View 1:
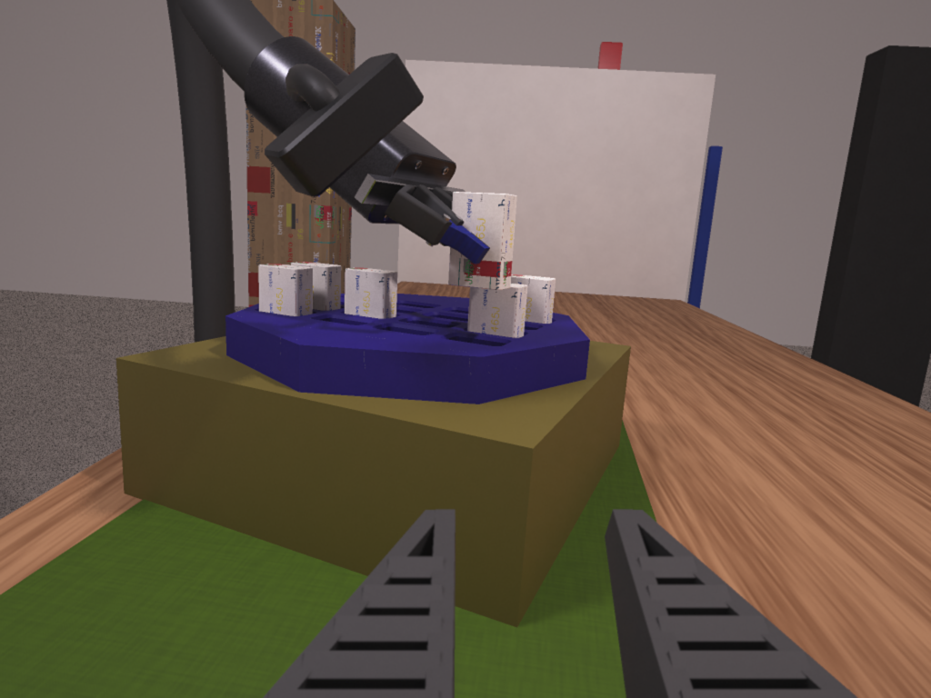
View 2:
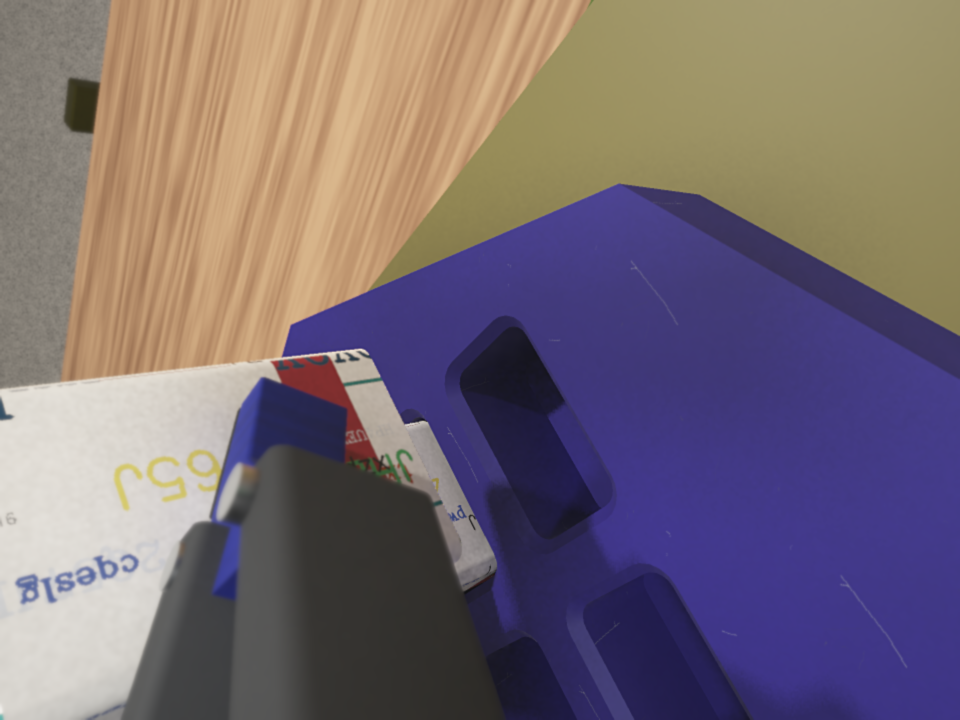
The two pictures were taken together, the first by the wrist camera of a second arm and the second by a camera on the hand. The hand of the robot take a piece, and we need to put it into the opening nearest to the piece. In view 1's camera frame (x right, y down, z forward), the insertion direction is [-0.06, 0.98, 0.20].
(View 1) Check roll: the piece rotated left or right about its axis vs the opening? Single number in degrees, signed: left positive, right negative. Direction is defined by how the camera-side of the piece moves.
0
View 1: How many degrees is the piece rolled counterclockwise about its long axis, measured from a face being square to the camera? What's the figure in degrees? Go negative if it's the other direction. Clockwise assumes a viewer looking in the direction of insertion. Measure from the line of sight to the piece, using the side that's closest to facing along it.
-22
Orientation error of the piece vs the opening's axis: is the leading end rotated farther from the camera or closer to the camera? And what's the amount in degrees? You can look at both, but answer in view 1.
0 degrees
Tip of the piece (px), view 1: [479, 286]
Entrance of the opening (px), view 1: [475, 339]
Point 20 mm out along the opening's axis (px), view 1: [478, 305]
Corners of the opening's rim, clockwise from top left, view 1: [441, 337], [456, 332], [509, 340], [497, 346]
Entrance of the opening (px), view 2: [522, 434]
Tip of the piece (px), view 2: [382, 472]
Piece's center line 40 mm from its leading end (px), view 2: [80, 553]
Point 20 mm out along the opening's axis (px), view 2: [438, 456]
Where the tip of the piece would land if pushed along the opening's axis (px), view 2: [522, 434]
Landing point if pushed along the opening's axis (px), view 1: [475, 339]
